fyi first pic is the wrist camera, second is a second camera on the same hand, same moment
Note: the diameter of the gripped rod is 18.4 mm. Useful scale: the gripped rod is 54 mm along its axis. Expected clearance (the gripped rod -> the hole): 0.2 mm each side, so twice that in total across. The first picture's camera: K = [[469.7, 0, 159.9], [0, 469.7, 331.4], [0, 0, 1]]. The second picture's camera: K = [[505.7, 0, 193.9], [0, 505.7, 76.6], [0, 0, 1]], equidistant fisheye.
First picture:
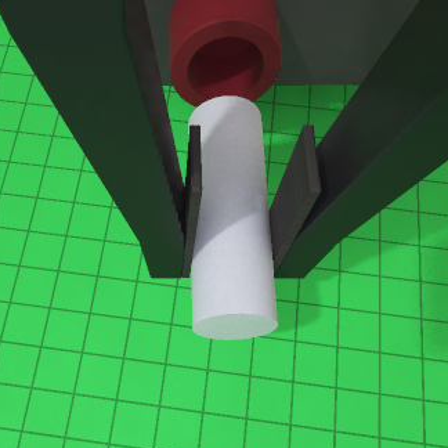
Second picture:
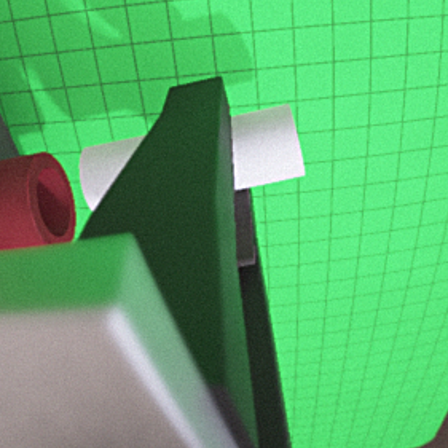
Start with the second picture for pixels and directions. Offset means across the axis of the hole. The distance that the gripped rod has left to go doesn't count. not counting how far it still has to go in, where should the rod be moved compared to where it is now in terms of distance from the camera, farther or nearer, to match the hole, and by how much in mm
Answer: nearer, 5.5 mm
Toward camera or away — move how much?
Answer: 5.5 mm toward the camera.
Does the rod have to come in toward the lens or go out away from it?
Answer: in
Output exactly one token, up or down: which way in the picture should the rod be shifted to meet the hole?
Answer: down
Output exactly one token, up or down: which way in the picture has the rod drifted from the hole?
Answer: up
